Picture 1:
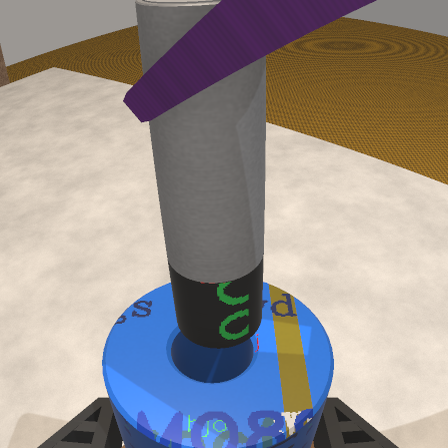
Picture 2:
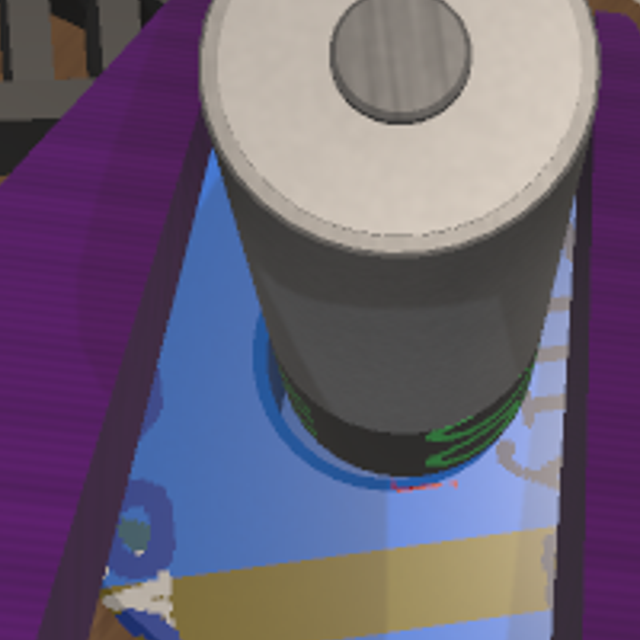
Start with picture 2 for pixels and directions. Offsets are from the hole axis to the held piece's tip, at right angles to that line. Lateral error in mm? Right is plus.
1.0 mm
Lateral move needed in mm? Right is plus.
-1.0 mm
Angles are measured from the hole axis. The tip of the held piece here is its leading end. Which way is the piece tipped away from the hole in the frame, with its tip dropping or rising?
dropping
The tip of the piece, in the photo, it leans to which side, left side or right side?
right
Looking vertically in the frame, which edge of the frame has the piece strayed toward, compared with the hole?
The bottom edge
